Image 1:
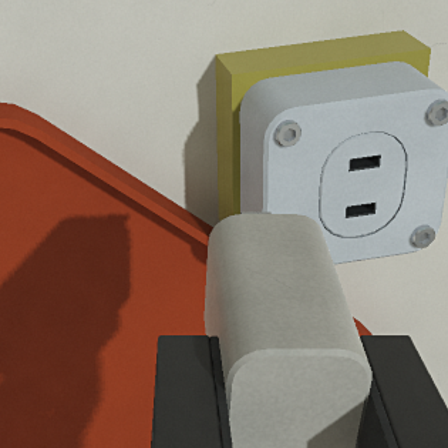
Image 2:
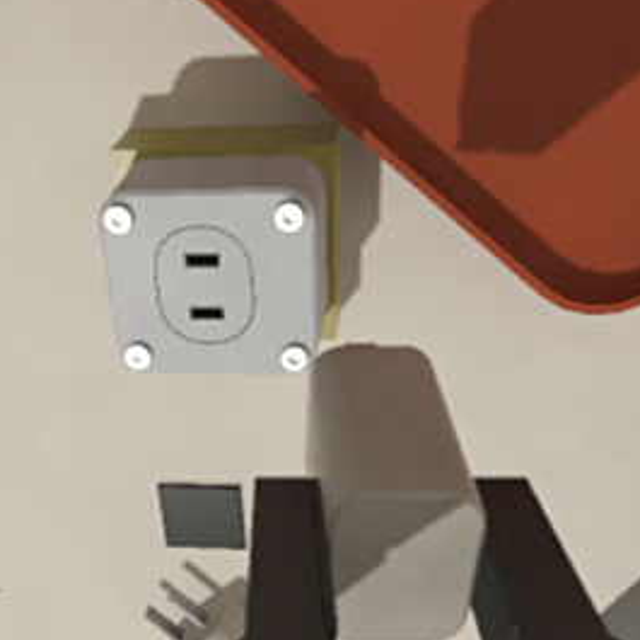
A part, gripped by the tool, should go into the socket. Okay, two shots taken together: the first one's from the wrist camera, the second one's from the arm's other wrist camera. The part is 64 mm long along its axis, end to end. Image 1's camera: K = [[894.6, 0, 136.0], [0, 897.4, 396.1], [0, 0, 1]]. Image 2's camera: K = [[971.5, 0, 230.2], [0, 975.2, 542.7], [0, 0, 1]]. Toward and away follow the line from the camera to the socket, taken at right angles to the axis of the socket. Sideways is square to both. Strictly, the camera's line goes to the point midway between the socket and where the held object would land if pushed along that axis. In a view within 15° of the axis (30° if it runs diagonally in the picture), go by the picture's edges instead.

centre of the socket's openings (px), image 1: [362, 187]
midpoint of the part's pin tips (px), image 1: [253, 241]
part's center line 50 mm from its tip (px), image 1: [282, 377]
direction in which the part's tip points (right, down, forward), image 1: [0.00, -0.61, 0.79]
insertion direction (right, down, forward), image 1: [-0.17, -0.59, 0.79]
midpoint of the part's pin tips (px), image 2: [357, 374]
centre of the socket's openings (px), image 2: [204, 287]
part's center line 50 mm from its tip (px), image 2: [389, 522]
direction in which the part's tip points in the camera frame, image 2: [0.00, -0.61, 0.79]
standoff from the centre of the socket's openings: 30 mm
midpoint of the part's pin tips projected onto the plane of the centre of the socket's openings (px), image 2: [366, 310]
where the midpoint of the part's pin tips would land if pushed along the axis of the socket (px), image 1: [220, 186]

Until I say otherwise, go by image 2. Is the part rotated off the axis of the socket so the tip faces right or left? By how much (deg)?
left, 9°

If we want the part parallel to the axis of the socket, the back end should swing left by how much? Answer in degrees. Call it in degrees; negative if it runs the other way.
9

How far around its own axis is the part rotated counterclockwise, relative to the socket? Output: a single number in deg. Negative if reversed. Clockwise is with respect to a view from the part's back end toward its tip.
-4

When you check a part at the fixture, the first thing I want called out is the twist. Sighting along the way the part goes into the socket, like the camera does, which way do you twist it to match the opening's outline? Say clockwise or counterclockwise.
counterclockwise

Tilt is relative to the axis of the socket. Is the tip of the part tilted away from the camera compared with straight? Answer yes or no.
yes

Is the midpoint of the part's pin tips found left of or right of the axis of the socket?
right

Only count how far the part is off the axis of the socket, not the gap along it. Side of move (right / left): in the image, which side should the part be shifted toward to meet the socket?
Left
